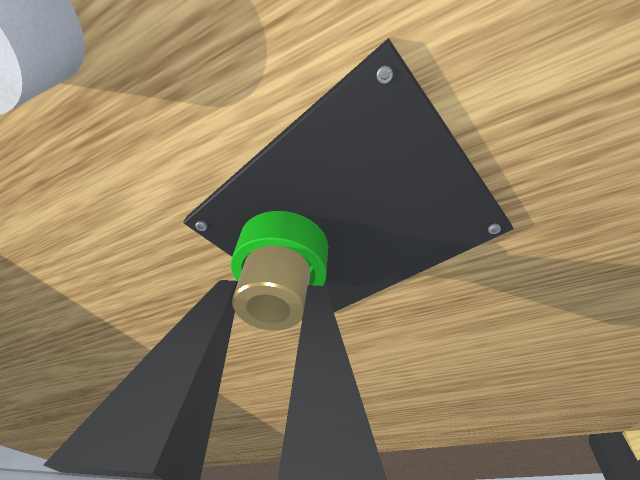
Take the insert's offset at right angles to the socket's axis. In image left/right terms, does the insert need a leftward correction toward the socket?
No
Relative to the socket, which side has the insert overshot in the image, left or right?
Left
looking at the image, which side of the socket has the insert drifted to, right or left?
left
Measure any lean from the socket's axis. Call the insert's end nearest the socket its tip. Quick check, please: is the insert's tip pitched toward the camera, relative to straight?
No
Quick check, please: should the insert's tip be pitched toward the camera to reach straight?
Yes
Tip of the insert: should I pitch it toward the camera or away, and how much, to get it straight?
Toward, 4°
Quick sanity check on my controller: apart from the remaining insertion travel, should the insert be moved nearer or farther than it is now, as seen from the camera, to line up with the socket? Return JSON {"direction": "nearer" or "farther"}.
{"direction": "farther"}
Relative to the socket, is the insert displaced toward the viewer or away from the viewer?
Toward the viewer
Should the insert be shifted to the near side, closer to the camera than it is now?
No
